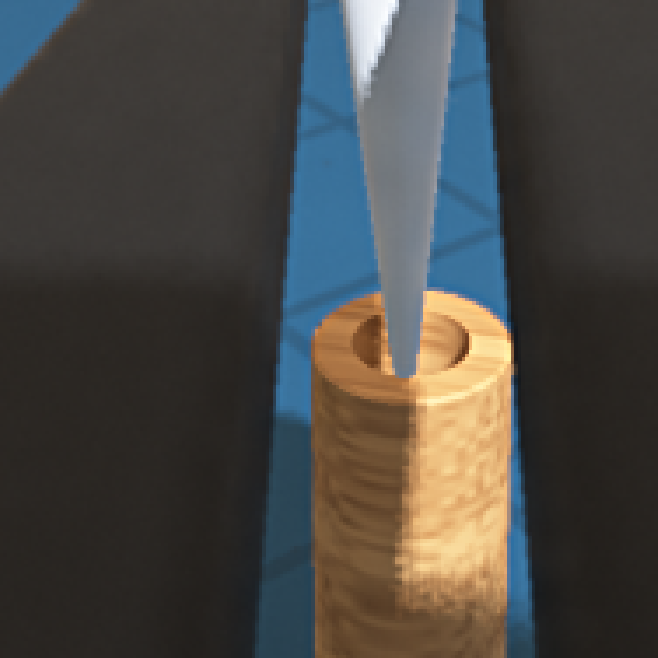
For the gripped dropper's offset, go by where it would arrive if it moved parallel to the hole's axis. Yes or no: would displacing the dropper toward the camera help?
No

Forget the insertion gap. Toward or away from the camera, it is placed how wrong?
Too much toward the camera

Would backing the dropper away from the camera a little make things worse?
No
